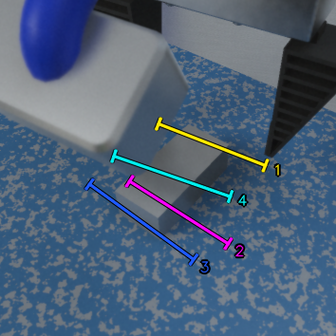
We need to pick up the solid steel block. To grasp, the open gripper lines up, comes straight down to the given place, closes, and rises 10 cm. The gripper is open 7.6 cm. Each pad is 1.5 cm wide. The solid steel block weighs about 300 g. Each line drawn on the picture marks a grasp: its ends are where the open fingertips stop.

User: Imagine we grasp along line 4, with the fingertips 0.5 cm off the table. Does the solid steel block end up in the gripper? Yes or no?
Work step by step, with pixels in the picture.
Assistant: Open fingertips: (113, 156) and (230, 196)
Way in: clear.
The fingers overlap it by 1.5 cm from their tips.
Width at the pads: 3.0 cm
Once gripped, the pads press on it about 5° from head-on.
Weight: about 300 g
Center of mass: (175, 178), 0.5 cm horizontally from the middle of where it's gripped
The pads can hold that.
Answer: Yes
